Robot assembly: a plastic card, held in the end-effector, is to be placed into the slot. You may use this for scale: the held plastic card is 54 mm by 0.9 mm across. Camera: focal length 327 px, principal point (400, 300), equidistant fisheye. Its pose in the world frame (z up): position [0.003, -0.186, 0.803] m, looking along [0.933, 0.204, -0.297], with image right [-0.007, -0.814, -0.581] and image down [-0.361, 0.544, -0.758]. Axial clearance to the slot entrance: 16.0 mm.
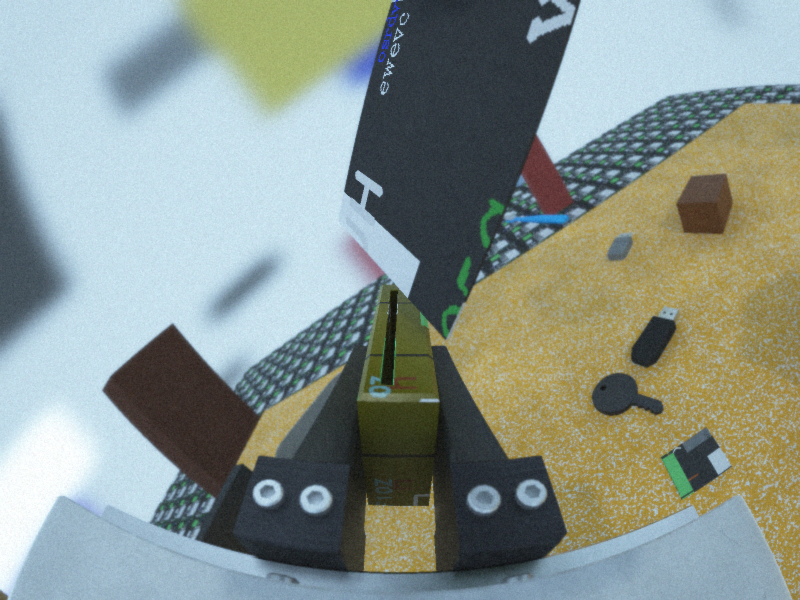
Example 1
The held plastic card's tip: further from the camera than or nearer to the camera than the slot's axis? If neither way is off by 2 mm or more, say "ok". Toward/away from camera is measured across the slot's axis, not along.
ok
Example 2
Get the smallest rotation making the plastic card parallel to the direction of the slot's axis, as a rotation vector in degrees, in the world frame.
[-15, 12, 8]
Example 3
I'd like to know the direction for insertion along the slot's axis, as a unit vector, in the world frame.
[0.00, 0.58, -0.81]
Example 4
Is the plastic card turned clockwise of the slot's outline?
No.
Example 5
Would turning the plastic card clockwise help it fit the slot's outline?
Yes.
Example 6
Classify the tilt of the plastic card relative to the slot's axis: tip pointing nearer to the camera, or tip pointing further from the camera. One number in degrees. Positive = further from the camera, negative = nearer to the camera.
+15
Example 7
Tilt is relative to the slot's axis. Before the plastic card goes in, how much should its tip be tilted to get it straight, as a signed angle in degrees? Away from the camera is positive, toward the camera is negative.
-15°
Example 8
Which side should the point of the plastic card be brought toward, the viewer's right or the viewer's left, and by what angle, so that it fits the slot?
The viewer's right, 14°
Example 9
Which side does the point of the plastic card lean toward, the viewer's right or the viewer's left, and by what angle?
The viewer's left, 14°
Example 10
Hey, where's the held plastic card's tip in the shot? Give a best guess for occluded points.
(381, 268)
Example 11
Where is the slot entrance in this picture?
(391, 323)
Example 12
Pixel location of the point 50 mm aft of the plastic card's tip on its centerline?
(439, 64)
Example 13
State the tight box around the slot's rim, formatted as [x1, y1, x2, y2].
[380, 289, 397, 384]
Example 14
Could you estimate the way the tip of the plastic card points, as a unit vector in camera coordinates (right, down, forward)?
[-0.25, 0.78, 0.57]
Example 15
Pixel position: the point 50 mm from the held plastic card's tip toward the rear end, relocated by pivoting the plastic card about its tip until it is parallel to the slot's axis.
(380, 68)
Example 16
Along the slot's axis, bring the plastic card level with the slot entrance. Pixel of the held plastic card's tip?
(382, 325)
